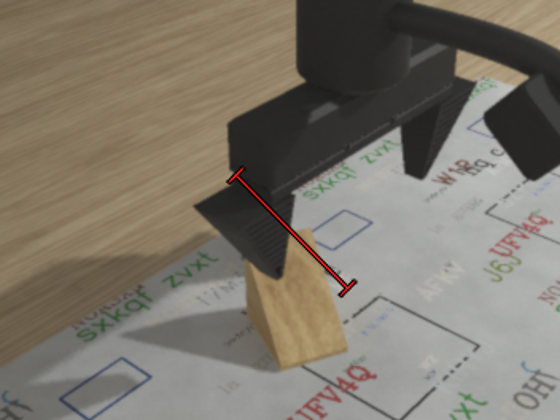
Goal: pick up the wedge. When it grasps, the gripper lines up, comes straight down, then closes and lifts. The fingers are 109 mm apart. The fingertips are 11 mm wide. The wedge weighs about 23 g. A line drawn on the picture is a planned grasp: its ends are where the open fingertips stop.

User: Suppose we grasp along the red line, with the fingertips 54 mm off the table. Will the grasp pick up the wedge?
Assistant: No.
